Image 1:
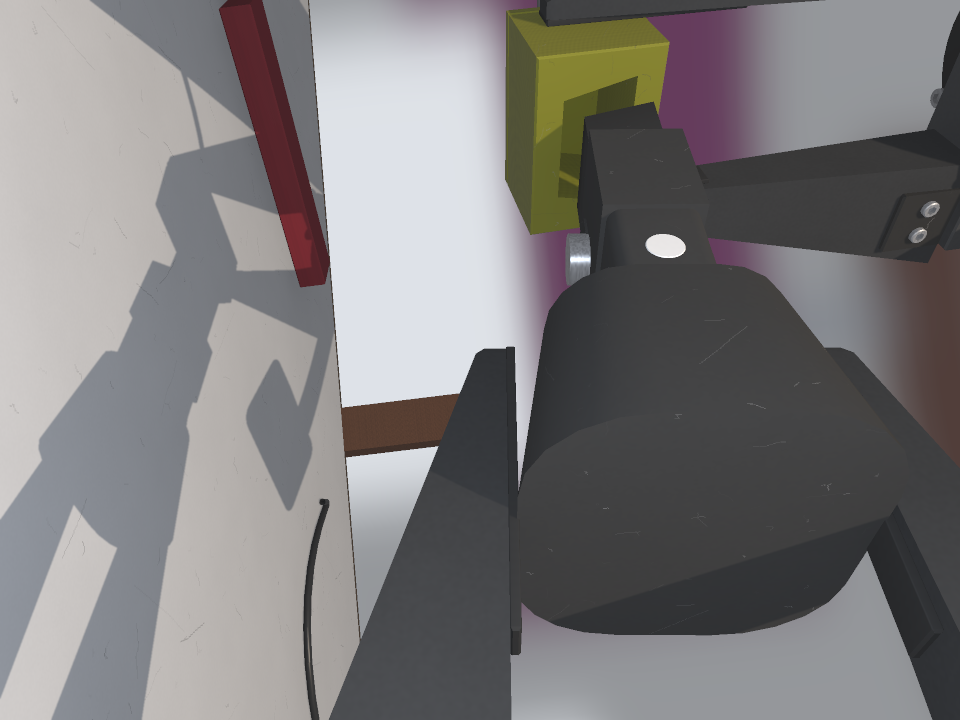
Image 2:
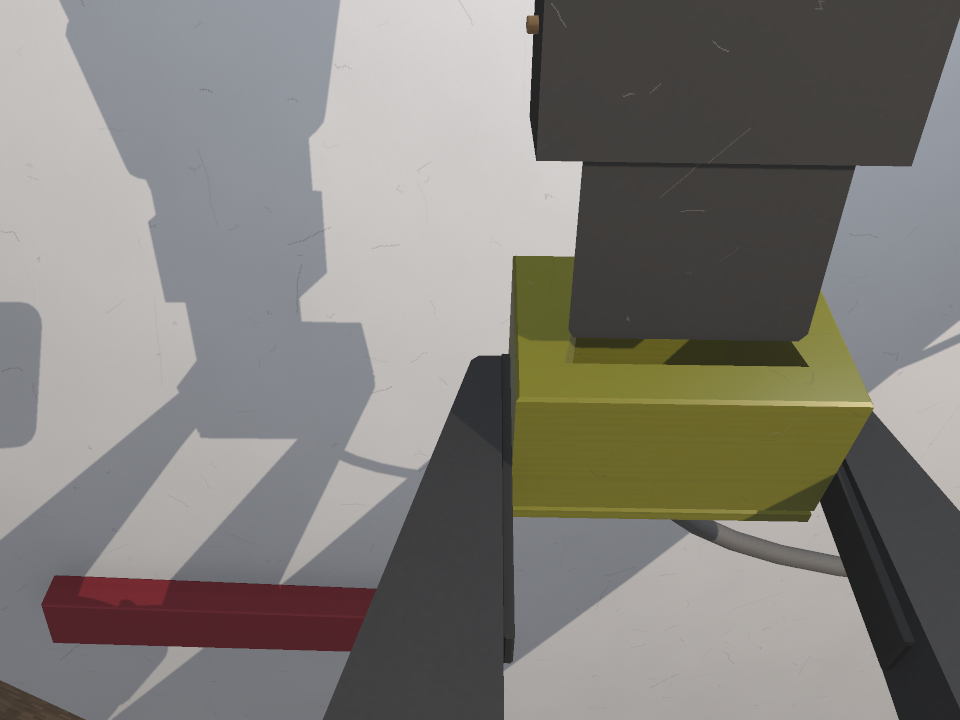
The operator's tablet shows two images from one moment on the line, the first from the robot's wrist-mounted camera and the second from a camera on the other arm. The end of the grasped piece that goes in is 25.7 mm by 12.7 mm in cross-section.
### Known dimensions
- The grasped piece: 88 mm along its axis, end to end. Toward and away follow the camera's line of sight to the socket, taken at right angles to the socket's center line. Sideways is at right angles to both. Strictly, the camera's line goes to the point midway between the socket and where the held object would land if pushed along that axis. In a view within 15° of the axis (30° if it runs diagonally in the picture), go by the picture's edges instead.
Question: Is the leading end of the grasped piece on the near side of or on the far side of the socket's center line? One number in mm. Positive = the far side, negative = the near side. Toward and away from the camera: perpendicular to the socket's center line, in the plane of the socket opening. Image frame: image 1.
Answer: +2
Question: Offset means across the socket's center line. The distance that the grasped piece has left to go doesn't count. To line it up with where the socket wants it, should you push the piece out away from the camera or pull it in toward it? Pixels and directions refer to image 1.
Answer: Pull in
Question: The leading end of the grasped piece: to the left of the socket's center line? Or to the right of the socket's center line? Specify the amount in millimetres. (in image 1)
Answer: Right, 1 mm
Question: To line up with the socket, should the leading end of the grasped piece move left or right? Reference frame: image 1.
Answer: Left
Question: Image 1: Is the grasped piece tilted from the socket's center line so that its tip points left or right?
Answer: Right
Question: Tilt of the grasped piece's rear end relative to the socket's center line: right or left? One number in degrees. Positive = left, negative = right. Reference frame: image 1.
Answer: +11
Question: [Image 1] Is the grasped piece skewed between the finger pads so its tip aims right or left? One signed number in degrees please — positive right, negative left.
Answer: 0
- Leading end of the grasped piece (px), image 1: (611, 160)
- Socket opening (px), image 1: (595, 147)
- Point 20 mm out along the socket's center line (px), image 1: (630, 200)
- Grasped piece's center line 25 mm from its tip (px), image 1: (627, 233)
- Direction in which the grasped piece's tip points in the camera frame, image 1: [0.02, -0.70, 0.71]
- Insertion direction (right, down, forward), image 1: [-0.21, -0.69, 0.69]
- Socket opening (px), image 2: (676, 321)
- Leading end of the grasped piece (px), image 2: (674, 312)
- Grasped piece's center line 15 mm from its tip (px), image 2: (695, 186)
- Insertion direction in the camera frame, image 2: [0.00, 0.70, 0.72]
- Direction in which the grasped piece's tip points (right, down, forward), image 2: [-0.01, 0.84, 0.54]
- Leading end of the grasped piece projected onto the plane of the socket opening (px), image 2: (668, 335)
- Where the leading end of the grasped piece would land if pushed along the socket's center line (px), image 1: (605, 151)
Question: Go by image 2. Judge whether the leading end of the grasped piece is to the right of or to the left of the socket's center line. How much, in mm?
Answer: 0 mm
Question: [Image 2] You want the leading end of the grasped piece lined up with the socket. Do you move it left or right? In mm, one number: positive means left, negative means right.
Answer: 0
